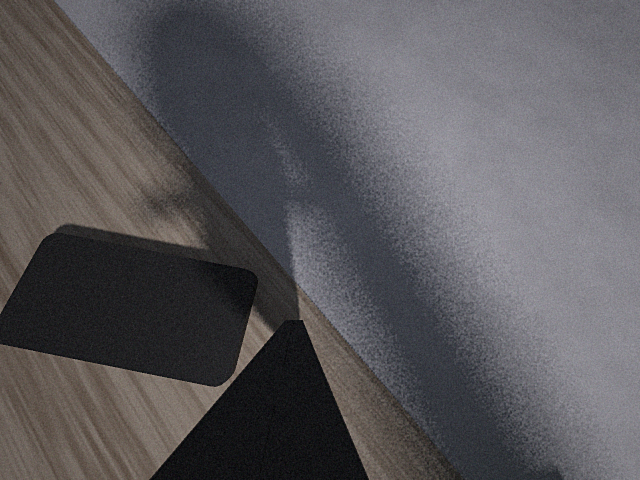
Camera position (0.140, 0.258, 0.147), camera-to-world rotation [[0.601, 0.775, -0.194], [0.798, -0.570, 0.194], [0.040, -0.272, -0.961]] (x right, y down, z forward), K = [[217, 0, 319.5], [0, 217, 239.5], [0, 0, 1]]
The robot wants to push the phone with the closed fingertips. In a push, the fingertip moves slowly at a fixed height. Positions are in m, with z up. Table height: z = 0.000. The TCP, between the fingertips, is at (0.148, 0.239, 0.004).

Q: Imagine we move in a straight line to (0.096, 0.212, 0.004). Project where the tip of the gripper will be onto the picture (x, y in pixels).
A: (211, 289)

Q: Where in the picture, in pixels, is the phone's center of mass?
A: (135, 303)

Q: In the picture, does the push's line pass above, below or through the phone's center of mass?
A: Above it

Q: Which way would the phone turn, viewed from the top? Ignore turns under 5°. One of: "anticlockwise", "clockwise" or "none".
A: anticlockwise

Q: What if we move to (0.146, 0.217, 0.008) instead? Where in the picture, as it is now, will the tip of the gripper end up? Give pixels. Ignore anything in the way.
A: (260, 354)

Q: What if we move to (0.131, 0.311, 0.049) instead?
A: (387, 218)

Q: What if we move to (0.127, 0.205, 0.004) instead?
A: (226, 339)

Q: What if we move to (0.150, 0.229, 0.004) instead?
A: (282, 345)
